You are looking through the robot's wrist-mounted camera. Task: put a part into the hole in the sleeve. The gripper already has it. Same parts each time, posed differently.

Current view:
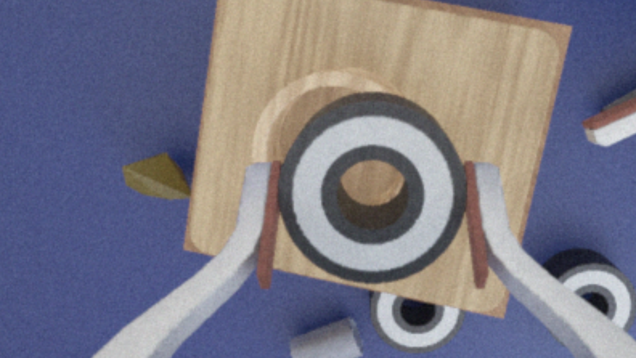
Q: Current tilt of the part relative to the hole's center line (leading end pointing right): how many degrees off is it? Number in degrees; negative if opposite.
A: -6

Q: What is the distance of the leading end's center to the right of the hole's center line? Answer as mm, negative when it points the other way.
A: +14

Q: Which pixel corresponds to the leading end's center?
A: (372, 174)

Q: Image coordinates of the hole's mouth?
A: (334, 155)

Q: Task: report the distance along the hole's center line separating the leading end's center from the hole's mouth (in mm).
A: 30 mm

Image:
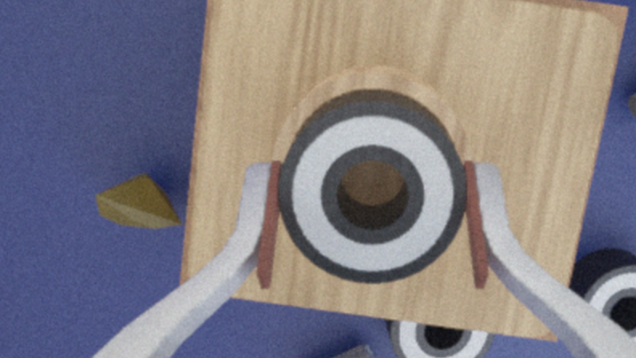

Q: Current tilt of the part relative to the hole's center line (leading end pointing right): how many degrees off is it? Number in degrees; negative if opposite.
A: 0

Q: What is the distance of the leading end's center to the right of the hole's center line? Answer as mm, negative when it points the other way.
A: 0

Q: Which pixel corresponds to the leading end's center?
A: (372, 174)

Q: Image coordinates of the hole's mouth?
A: (372, 173)

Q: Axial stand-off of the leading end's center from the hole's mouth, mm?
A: Hard to tell from nearly end-on: roughly 0 to 14 mm. A look from the side would help.

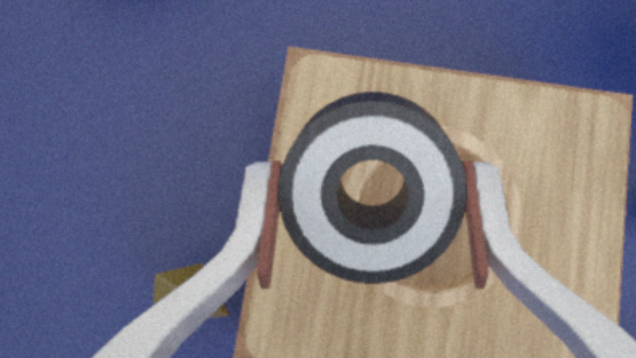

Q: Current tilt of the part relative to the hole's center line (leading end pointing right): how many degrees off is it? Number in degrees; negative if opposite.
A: +1

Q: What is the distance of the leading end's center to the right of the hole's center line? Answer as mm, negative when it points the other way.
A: -17

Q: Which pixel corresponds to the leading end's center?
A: (372, 174)

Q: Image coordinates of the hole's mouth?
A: (431, 213)

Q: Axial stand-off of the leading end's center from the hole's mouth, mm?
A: Hard to tell from nearly end-on: roughly 18 to 36 mm. A look from the side would help.
